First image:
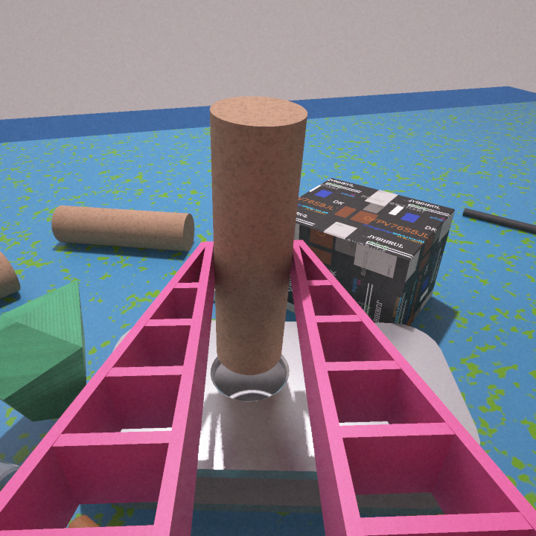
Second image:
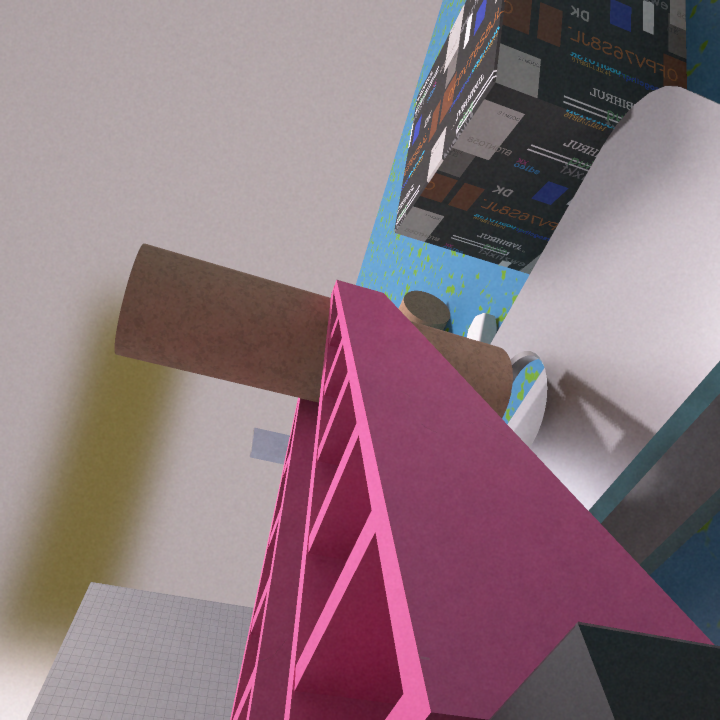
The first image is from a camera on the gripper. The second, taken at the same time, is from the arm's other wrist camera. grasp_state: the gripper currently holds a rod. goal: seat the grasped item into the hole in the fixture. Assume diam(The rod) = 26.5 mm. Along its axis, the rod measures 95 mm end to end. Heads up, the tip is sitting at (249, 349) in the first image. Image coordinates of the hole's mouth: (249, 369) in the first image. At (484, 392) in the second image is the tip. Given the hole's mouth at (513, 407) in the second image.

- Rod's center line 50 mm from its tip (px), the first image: (253, 247)
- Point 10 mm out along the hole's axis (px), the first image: (249, 352)
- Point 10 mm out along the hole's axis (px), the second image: (480, 399)
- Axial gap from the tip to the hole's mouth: 7.7 mm
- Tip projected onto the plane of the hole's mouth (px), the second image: (509, 399)
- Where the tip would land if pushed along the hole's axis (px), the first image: (249, 362)

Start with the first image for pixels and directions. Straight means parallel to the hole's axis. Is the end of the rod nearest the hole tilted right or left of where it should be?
left

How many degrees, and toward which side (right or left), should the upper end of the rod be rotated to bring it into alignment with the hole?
3° to the left

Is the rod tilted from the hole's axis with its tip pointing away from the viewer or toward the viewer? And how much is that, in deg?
Away, 4 deg

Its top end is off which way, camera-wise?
Toward the camera.

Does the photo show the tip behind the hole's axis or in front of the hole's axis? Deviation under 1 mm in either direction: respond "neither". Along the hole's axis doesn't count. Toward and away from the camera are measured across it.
Behind

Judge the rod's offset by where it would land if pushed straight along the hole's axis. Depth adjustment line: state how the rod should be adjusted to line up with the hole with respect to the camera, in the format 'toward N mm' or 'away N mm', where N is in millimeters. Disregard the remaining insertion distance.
toward 4.0 mm
